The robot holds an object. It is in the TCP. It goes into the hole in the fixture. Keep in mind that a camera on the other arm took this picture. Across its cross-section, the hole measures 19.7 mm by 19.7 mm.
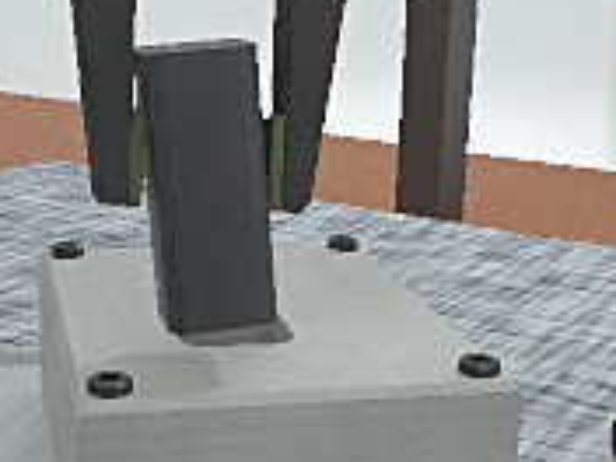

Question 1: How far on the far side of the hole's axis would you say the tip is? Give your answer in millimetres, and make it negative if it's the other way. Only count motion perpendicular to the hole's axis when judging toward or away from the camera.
-15
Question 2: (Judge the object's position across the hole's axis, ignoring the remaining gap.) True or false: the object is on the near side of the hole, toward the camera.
True
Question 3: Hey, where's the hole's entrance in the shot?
(230, 327)
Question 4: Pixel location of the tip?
(217, 315)
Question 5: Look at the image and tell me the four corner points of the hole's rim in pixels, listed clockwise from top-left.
(165, 312), (273, 308), (300, 342), (182, 347)
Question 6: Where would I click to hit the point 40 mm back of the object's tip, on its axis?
(194, 62)
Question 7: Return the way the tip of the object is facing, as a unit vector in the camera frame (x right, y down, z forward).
[0.07, 0.96, 0.28]
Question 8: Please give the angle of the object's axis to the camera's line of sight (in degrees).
74 degrees
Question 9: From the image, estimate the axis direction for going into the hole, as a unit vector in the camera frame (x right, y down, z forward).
[-0.04, 0.96, 0.29]
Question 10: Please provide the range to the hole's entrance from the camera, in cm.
23.0 cm
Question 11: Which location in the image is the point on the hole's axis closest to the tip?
(231, 289)
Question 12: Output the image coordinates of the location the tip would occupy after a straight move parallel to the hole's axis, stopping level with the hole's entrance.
(216, 355)
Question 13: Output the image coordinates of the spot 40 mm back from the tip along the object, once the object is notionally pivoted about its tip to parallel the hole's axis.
(221, 62)
